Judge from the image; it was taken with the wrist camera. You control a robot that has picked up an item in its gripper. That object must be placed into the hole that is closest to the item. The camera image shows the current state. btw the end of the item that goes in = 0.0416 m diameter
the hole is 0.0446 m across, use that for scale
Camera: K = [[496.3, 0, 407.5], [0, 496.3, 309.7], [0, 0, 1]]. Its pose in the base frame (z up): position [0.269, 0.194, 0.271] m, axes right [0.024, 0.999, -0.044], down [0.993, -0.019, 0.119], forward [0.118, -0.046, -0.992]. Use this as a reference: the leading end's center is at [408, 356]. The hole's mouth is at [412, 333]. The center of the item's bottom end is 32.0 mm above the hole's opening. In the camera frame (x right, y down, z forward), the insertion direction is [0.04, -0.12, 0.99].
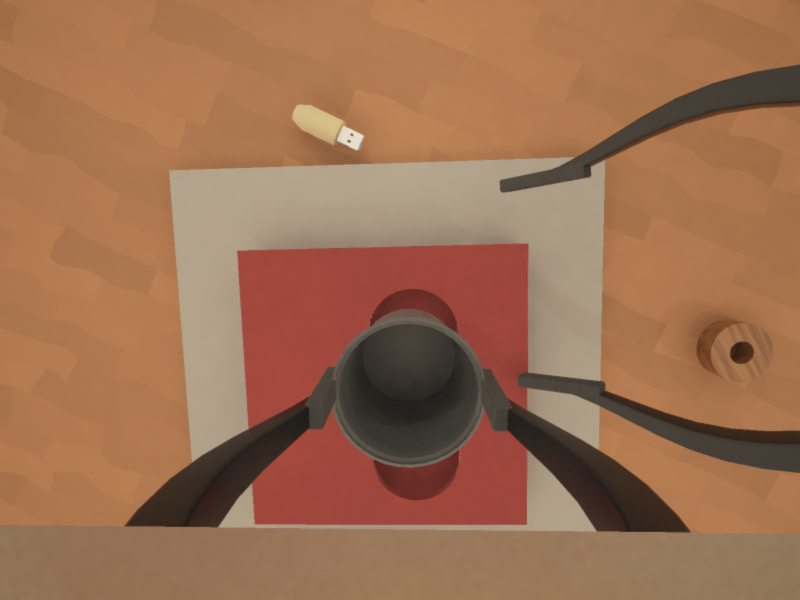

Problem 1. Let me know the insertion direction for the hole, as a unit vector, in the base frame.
[0.00, 0.00, -1.00]
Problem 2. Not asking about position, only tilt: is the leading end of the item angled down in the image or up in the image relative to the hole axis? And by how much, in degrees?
Up, 2°
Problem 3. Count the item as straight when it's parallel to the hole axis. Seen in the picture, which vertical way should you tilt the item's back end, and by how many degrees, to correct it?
Up, 2°
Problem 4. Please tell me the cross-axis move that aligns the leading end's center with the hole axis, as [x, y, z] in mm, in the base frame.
[-4.5, 0.8, 0.0]
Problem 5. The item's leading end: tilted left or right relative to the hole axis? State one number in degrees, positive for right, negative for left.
-2
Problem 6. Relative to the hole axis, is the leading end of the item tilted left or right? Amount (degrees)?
Left, 2°
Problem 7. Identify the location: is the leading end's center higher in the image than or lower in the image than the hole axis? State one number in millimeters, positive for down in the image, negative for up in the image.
+4
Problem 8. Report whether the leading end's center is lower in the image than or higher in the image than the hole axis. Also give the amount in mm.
Lower, 4 mm
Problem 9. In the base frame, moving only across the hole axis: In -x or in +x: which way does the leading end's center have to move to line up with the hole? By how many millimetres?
-x, 4 mm
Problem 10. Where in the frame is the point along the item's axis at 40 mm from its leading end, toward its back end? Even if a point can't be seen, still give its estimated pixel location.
[408, 385]
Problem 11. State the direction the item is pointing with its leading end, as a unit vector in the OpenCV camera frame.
[0.00, -0.16, 0.99]
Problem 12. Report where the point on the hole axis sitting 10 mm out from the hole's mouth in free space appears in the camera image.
[412, 337]
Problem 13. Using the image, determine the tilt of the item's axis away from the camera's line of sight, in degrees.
15°
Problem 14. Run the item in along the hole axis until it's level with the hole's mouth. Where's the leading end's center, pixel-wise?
[411, 342]
